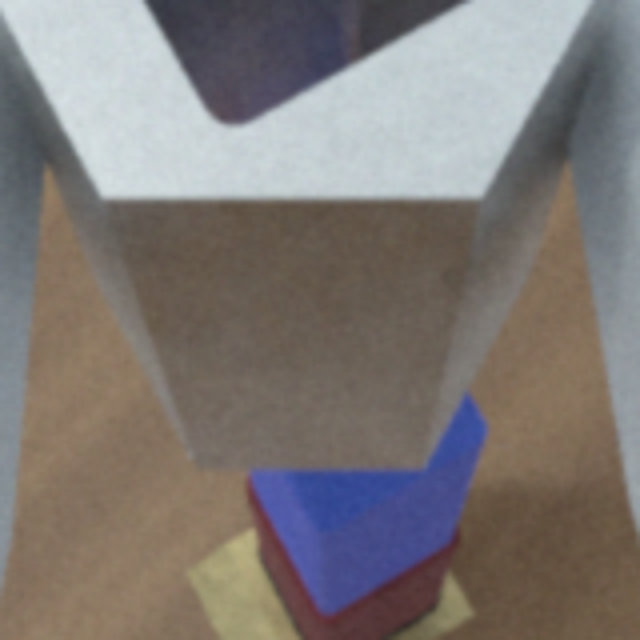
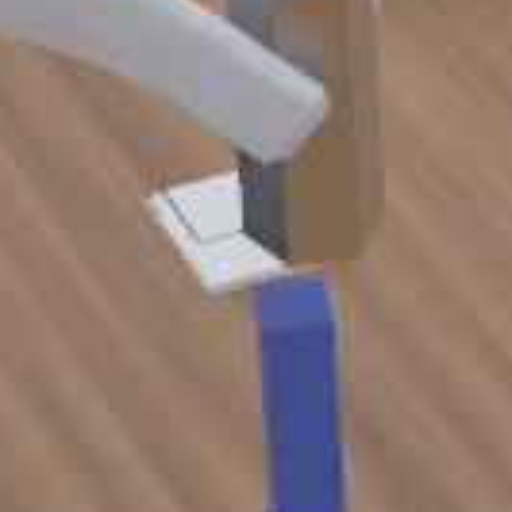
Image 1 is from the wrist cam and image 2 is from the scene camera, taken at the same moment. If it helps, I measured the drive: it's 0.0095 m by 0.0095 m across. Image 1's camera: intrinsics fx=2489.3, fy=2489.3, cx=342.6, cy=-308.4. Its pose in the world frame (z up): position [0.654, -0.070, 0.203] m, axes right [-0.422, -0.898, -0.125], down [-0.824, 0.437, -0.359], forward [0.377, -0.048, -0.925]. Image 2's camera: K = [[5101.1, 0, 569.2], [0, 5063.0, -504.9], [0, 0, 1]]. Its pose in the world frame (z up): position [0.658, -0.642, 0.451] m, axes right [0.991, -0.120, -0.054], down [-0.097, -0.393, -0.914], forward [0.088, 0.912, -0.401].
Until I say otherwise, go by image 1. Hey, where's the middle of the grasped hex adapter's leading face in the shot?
[311, 274]

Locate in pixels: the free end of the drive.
[357, 397]

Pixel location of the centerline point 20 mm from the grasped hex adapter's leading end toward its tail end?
[306, 155]

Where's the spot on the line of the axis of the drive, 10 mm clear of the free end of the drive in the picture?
[358, 357]

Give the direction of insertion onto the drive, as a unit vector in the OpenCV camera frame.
[0.00, 0.43, 0.90]

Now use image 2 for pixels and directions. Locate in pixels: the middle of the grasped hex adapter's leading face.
[315, 224]

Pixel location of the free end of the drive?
[293, 304]

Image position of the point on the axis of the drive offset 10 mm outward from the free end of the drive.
[289, 246]

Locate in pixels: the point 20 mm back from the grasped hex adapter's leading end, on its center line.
[307, 106]

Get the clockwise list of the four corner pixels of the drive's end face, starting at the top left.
[252, 286], [322, 275], [334, 321], [263, 332]

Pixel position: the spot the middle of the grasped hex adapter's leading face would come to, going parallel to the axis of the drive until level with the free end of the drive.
[319, 298]

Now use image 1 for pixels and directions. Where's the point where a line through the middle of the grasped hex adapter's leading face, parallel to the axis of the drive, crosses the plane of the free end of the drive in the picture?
[313, 332]

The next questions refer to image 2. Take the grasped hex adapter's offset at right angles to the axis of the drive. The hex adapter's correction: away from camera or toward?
Toward the camera.

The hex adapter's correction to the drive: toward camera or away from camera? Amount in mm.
Toward camera, 0.7 mm.

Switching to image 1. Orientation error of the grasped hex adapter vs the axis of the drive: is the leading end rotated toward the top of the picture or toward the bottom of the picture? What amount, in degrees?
0°
